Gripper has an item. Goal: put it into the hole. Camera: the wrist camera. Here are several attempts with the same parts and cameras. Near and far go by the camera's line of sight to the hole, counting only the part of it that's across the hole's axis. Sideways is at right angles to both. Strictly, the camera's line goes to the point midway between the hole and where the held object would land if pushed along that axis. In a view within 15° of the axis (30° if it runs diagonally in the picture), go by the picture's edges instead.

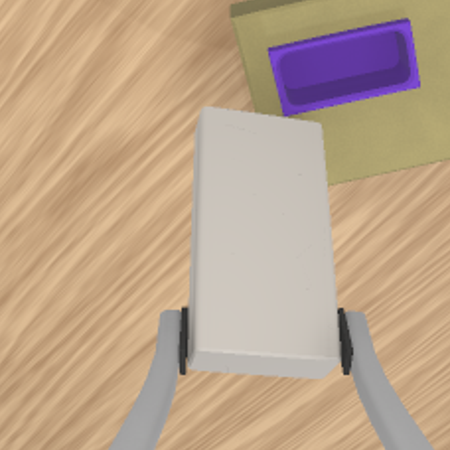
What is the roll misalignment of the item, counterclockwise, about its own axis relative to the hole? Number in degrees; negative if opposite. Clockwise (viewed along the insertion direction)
-26
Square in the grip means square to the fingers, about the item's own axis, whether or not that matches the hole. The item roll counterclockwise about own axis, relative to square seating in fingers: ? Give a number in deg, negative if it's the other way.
-11
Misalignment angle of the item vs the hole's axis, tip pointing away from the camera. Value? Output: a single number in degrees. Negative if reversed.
-27
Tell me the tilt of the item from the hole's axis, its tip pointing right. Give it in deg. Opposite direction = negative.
9
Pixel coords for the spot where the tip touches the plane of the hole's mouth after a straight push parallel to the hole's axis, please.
(257, 120)

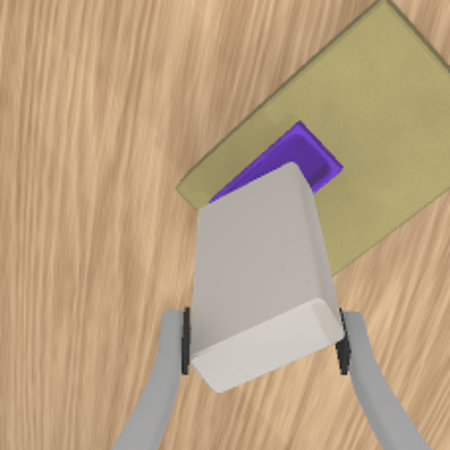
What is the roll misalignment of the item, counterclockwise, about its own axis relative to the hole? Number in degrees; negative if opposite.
-16
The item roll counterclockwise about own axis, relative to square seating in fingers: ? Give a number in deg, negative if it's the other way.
31
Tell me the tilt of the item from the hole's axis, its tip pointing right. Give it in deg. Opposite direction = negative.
-14
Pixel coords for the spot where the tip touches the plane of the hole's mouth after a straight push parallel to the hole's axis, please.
(261, 189)

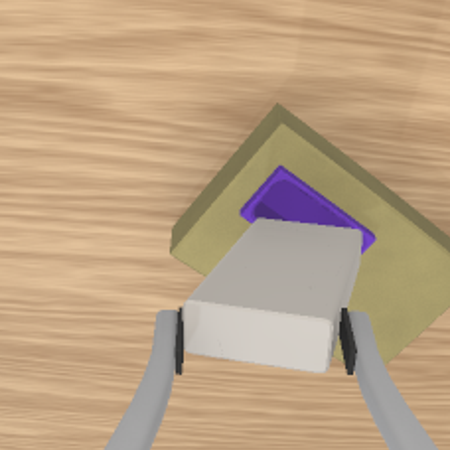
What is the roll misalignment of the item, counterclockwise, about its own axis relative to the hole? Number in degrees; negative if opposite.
37
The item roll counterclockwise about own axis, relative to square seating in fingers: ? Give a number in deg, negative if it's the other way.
-1
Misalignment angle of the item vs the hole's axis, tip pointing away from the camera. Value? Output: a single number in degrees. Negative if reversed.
16
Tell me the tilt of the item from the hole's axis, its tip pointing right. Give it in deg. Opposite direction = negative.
13
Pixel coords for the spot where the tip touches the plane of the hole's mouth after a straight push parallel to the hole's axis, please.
(304, 233)

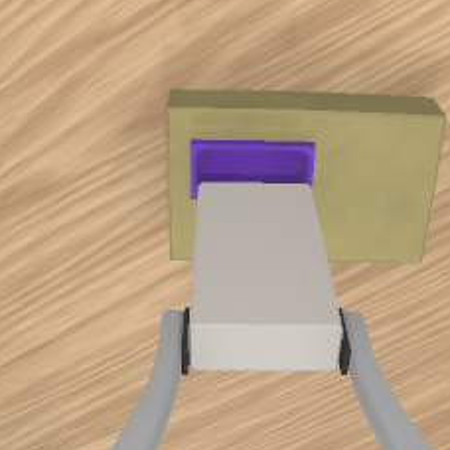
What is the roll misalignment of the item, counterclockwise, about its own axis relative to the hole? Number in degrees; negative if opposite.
0
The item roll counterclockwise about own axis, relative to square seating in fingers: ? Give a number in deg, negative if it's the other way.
0
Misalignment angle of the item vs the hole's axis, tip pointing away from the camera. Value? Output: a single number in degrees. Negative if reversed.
0
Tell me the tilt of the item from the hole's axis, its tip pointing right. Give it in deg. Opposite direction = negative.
0
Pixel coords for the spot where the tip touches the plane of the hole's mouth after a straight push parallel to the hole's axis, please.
(252, 173)

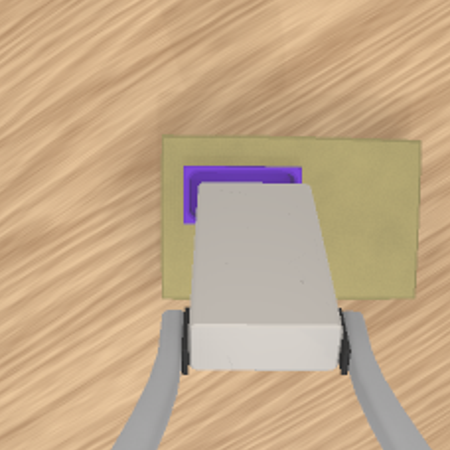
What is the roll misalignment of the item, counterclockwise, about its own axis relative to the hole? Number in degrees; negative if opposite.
0
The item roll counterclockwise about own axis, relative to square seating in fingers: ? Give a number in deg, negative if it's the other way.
0
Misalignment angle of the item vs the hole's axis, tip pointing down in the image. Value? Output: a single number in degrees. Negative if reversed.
-23
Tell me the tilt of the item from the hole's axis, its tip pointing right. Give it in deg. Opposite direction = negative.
1
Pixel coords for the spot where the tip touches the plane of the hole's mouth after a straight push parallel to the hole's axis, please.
(248, 195)

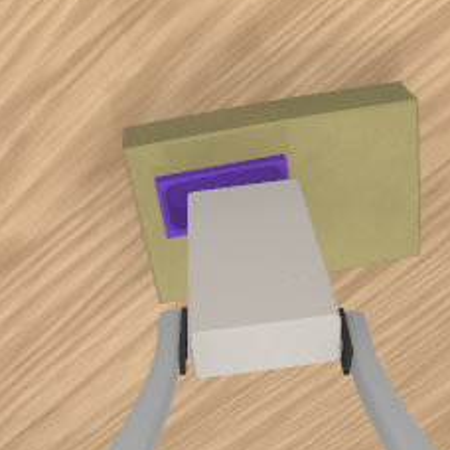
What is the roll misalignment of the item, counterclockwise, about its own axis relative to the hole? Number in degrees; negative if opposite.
-2
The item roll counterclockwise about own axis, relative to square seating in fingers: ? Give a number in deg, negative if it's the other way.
8
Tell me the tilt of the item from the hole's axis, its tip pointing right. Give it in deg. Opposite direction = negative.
3
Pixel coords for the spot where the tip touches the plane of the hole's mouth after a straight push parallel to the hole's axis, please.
(243, 198)

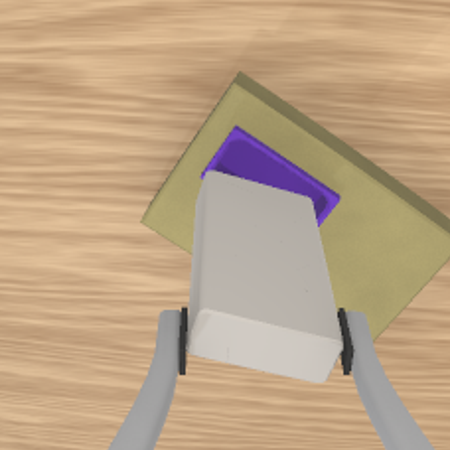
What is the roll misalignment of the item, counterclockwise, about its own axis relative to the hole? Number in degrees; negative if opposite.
16
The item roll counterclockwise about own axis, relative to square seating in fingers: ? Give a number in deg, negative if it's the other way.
-16
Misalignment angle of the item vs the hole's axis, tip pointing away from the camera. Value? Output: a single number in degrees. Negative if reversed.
-5
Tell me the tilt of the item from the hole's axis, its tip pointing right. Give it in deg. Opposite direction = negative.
-7
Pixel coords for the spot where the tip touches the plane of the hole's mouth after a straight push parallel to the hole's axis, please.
(256, 189)

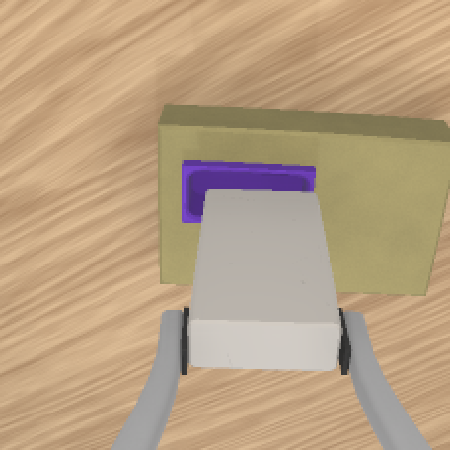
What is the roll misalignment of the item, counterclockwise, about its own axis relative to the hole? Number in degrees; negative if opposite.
1
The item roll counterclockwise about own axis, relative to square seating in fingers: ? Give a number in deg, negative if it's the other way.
0
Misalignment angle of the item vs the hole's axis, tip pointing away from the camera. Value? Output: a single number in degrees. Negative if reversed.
3
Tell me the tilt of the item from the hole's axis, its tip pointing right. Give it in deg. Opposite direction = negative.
0
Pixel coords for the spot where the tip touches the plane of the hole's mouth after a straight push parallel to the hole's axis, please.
(261, 205)
